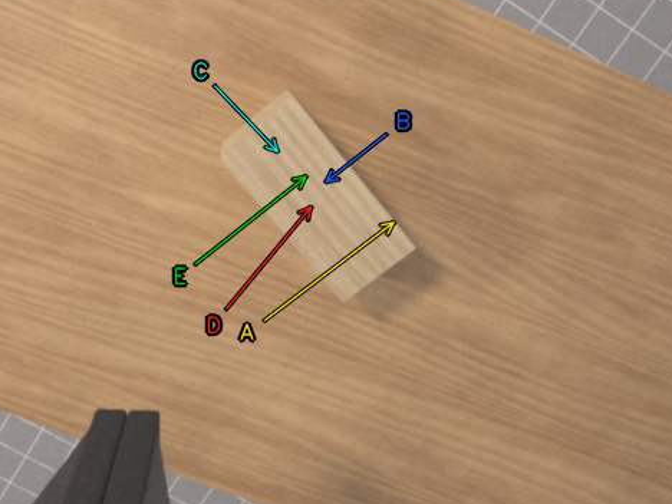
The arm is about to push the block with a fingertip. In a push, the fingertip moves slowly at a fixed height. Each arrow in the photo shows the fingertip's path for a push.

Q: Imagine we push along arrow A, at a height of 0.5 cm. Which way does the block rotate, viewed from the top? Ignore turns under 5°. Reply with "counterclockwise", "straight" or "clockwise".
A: counterclockwise
